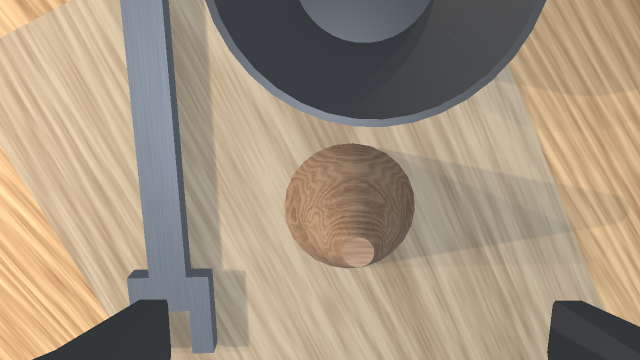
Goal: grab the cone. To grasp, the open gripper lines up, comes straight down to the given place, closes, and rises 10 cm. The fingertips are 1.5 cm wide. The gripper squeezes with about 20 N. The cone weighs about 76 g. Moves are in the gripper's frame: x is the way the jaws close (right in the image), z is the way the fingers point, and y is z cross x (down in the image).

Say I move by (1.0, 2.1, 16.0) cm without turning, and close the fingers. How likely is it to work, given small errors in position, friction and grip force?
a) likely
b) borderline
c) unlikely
a

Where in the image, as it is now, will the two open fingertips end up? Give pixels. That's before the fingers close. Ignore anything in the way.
(272, 212) and (438, 212)
